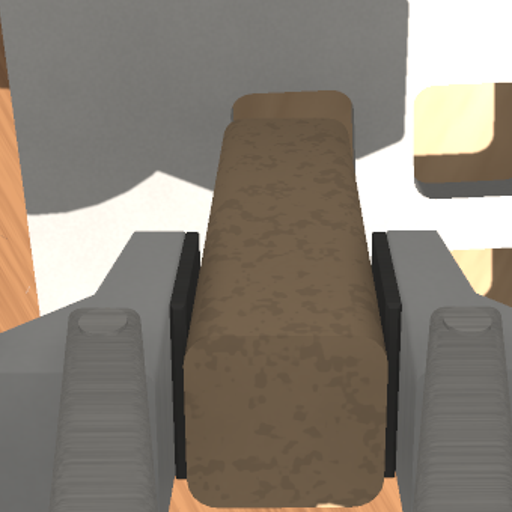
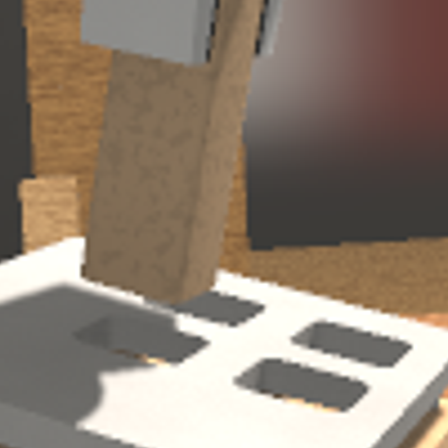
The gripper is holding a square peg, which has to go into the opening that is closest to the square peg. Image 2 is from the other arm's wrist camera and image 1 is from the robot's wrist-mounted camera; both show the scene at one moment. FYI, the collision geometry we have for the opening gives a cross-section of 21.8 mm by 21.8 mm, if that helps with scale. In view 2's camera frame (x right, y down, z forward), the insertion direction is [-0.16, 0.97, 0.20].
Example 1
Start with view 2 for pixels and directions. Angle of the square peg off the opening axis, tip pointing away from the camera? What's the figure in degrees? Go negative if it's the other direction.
0
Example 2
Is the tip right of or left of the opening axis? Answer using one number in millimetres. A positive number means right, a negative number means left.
-0.5
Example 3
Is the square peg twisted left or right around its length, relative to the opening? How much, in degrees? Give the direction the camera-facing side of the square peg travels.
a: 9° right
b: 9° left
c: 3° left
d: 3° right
c
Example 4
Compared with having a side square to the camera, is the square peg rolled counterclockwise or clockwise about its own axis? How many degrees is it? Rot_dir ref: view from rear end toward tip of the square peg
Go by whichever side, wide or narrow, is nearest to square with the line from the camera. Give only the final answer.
clockwise, 24°
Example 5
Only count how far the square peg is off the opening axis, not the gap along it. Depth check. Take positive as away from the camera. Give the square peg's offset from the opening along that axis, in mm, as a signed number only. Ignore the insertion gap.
-1.3
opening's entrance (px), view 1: (293, 149)
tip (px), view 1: (286, 176)
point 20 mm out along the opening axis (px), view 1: (295, 197)
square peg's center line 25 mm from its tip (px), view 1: (285, 247)
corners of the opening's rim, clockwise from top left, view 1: (229, 94), (353, 89), (356, 202), (236, 208)
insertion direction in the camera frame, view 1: [-0.02, -0.28, 0.96]
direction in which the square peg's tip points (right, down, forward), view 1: [-0.02, -0.27, 0.96]
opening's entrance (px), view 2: (142, 339)
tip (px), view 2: (148, 280)
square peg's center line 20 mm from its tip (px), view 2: (164, 176)
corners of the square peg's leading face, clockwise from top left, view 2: (73, 276), (125, 258), (221, 284), (174, 306)
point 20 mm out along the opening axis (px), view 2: (158, 237)
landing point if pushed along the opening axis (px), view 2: (139, 340)
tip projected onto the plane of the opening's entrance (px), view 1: (285, 150)
